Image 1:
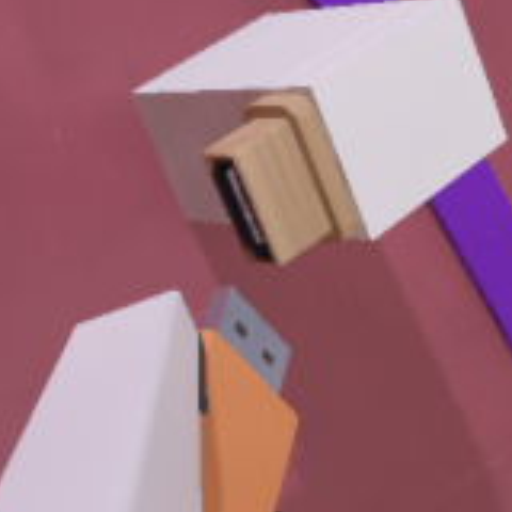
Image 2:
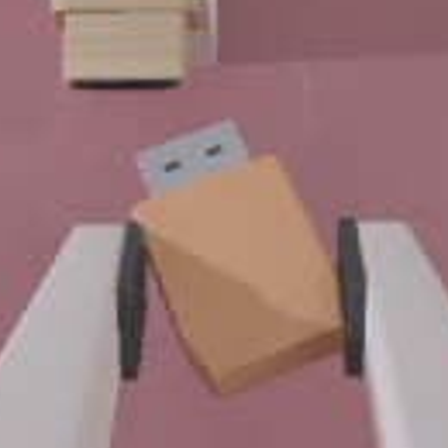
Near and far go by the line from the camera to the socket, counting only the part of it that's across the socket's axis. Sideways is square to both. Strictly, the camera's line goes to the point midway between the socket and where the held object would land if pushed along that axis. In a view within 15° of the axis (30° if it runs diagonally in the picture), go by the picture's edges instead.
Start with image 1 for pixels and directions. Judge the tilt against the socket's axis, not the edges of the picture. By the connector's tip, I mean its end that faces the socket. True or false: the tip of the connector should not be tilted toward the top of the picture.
True
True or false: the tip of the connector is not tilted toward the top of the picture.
False
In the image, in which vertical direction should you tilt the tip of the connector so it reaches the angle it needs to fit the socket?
Down
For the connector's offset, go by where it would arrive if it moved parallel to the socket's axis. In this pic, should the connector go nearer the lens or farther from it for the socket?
Farther
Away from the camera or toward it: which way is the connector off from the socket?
toward
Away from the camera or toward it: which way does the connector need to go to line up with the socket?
away
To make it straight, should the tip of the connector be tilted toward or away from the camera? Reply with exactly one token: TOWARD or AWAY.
TOWARD
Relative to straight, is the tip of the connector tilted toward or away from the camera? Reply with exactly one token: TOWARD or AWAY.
AWAY
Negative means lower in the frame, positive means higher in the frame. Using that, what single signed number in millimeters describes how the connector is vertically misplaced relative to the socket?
-12.4 mm
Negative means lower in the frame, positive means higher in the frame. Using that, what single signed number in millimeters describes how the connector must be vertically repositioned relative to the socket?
+12.4 mm
